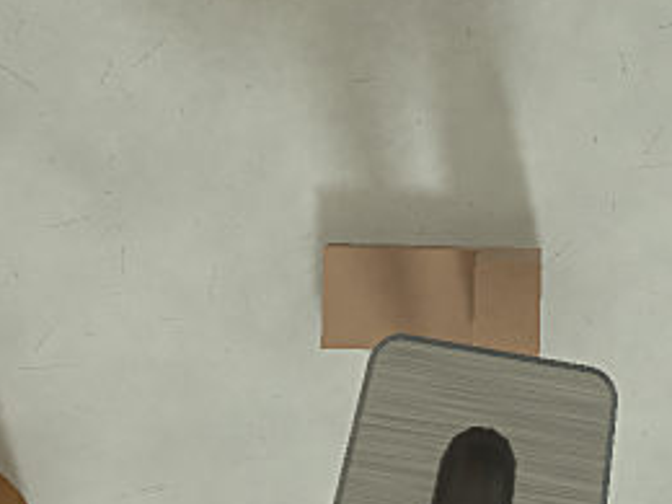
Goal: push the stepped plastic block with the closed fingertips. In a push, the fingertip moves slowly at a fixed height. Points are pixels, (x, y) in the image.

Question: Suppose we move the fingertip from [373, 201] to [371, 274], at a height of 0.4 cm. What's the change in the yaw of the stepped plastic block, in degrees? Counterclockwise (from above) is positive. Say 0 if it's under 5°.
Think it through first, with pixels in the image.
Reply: In the image, it goes mostly down.
The center of mass is at [463, 302]. Projected to the push's height, it's at [465, 297].
The push's line passes left of the center of mass.
Pushing down, left of the center of mass, turns it counterclockwise.
Answer: 22
